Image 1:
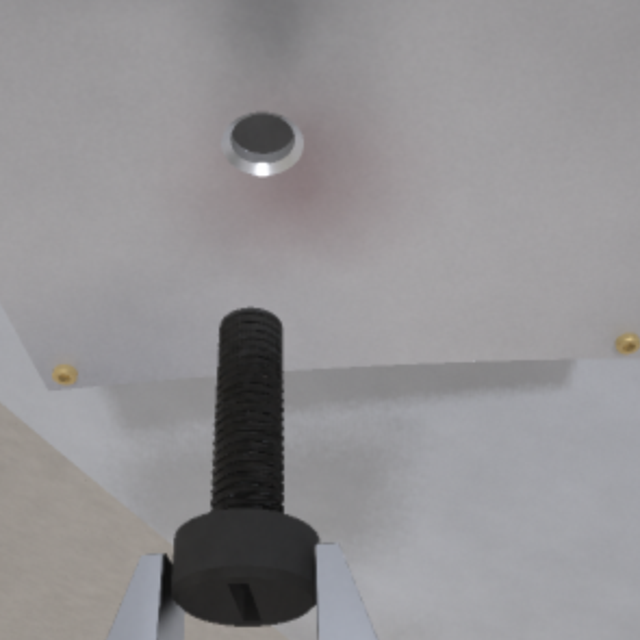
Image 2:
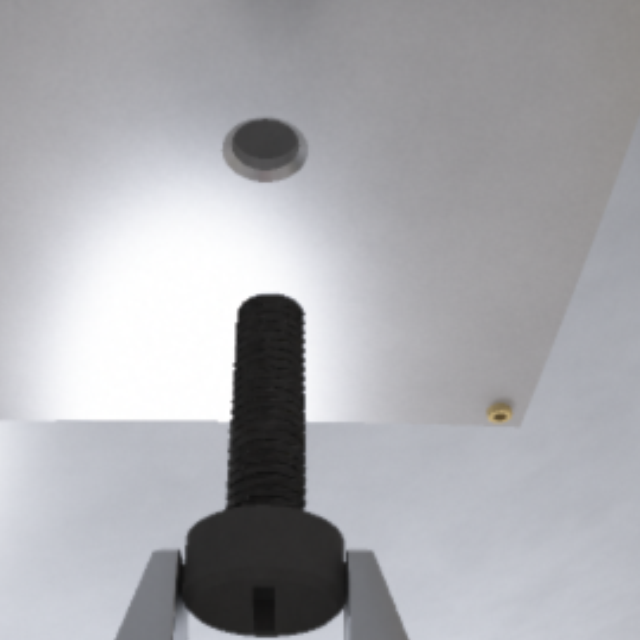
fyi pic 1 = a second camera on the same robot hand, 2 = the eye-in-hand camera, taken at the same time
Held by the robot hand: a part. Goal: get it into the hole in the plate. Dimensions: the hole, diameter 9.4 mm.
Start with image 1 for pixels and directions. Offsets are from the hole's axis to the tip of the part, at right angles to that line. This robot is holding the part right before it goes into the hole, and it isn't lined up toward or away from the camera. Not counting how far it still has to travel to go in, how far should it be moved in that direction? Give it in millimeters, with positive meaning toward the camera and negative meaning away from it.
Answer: +3.1 mm
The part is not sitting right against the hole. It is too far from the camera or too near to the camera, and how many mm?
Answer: Too far from the camera, by 3.1 mm.
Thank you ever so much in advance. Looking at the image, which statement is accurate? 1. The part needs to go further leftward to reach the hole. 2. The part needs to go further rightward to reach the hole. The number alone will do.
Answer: 2
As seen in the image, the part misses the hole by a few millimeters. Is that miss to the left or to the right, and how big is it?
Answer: To the left, 0.9 mm
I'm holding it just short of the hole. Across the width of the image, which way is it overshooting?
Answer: To the left.
